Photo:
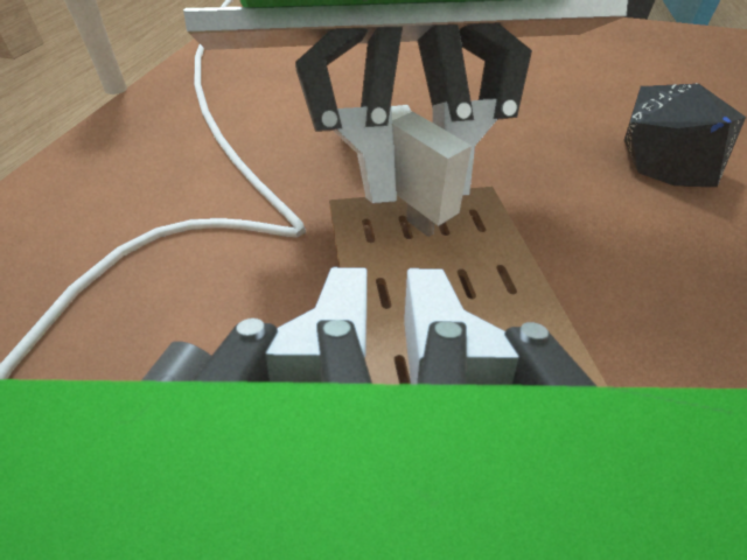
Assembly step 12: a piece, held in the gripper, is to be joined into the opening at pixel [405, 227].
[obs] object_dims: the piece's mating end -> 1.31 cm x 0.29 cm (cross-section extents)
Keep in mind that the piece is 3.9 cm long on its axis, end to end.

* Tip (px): (419, 226)
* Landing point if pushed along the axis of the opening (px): (419, 227)
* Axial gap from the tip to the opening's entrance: 0 mm
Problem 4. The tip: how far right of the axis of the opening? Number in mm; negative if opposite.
5
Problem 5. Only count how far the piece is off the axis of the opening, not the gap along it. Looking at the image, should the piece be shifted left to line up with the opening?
Yes
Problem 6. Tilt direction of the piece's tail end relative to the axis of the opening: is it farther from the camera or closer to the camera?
Closer
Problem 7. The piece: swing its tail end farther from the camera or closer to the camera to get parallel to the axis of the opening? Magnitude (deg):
Farther, 2°
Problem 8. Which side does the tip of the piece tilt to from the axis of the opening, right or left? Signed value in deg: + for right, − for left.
1
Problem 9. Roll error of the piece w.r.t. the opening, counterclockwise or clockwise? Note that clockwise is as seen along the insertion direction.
Counterclockwise
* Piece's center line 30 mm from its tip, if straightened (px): (428, 156)
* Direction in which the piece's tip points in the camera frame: [0.01, 0.65, 0.76]
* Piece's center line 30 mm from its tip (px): (426, 158)
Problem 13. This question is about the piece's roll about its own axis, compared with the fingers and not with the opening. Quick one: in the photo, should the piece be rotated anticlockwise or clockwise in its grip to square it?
It should be rotated clockwise in its grip.
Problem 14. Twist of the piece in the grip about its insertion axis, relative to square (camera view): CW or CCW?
CCW
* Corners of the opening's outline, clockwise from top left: (397, 215), (406, 215), (413, 238), (404, 239)
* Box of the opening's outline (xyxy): [397, 215, 413, 239]
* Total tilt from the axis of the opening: 3°
